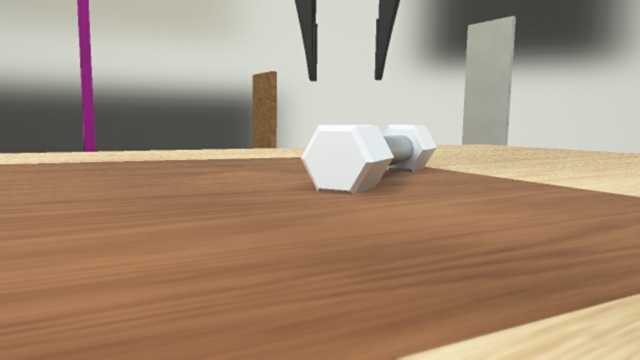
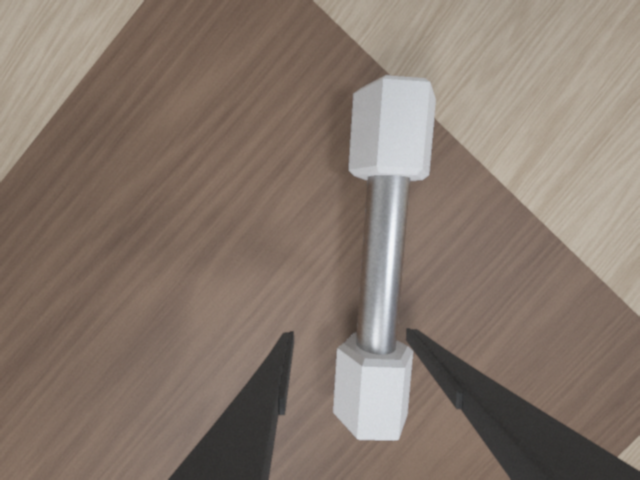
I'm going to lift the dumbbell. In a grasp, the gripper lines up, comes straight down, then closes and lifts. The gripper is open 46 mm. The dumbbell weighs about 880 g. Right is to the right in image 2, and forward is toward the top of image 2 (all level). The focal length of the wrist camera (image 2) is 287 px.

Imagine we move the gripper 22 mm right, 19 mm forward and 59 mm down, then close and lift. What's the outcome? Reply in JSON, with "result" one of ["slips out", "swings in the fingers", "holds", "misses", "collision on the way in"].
{"result": "holds"}

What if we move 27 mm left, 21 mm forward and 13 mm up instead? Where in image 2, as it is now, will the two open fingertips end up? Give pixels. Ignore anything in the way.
(216, 295) and (345, 293)

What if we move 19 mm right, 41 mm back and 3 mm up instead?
(341, 434) and (450, 430)

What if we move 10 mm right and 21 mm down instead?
(317, 317) and (411, 315)

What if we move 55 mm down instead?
(299, 297) and (375, 295)
